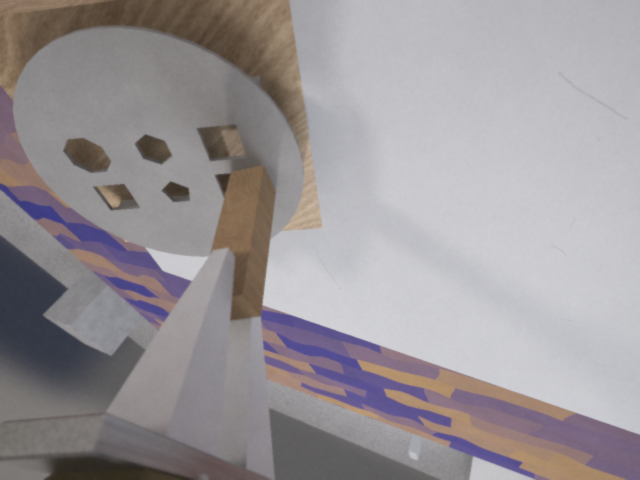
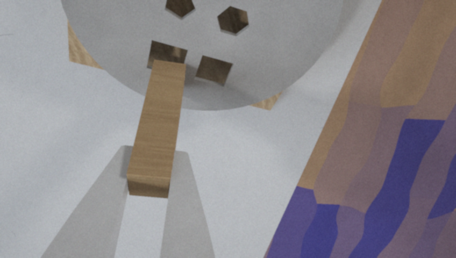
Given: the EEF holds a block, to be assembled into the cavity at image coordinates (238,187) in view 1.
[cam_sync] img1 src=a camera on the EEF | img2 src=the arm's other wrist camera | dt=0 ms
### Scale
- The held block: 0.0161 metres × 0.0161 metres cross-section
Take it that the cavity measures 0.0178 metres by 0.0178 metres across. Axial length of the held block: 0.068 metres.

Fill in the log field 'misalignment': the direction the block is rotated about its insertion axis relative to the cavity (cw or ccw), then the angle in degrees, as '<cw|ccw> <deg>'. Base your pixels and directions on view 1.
ccw 9
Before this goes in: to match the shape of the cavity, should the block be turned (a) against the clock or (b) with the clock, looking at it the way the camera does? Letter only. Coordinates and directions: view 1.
b
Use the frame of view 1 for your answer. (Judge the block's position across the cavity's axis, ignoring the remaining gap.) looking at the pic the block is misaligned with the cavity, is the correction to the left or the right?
to the left
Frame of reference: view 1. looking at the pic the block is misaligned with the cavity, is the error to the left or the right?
to the right
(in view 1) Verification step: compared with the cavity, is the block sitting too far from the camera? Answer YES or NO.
NO
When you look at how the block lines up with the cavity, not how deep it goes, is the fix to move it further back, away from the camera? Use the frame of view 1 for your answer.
Yes
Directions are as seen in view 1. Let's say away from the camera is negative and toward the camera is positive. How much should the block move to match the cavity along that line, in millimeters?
-6.3 mm
